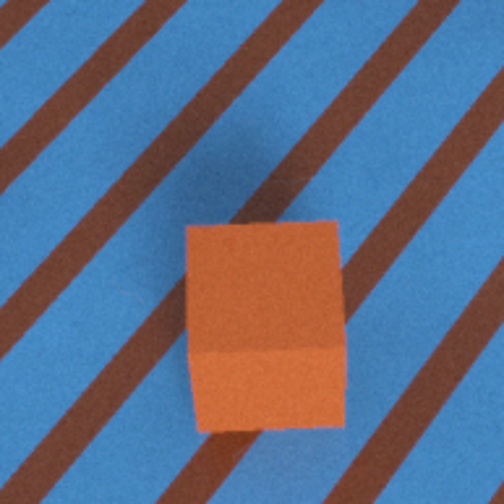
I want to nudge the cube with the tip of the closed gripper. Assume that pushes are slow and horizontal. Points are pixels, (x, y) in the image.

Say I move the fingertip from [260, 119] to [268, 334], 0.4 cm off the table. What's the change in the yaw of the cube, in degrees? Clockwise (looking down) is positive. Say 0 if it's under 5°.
0
